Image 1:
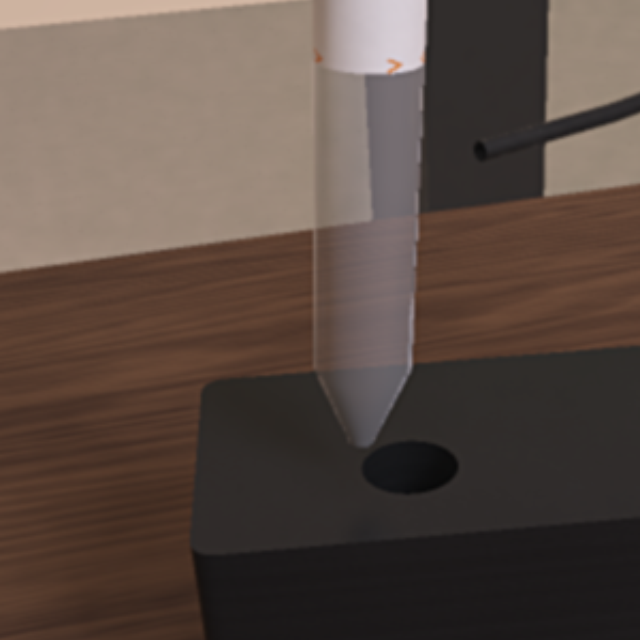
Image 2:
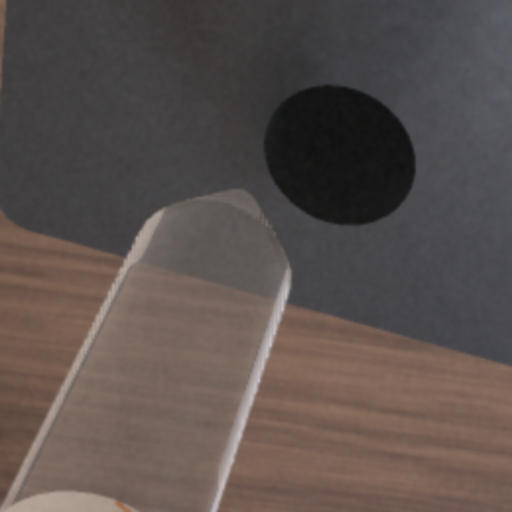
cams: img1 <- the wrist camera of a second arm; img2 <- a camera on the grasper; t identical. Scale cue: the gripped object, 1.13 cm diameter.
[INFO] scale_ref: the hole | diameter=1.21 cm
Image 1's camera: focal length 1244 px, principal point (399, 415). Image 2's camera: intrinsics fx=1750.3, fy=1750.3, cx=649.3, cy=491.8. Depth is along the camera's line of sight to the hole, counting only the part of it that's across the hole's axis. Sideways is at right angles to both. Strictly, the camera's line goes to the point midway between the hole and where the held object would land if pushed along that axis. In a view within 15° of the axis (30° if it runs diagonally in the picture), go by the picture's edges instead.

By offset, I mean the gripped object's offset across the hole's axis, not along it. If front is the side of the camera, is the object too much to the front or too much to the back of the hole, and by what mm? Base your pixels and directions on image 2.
Too much to the back, 4.6 mm.
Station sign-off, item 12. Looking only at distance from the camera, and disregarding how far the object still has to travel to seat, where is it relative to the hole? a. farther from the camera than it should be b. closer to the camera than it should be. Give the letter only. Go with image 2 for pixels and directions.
a
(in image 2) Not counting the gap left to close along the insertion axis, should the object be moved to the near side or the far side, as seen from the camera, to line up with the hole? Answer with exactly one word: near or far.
near
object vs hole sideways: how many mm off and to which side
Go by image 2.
5.0 mm, left
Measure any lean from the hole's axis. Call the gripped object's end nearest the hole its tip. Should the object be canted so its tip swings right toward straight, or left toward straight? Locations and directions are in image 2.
Right
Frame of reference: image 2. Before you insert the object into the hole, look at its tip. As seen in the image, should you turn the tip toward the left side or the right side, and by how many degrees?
The right side, 4 degrees
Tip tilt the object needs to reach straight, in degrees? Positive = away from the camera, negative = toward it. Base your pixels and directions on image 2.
-2°
